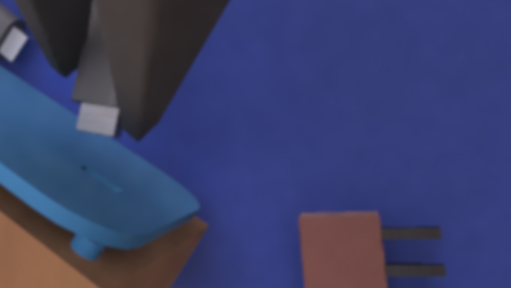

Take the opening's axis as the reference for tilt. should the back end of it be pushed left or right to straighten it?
right
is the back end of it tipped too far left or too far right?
left
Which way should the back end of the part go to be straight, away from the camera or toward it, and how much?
Toward the camera, 13 degrees.
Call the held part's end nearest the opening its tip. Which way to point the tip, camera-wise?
Away from the camera.
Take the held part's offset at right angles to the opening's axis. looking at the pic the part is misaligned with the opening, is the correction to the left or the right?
to the right
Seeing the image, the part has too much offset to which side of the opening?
The left
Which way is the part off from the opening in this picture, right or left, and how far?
Left, 4.9 mm
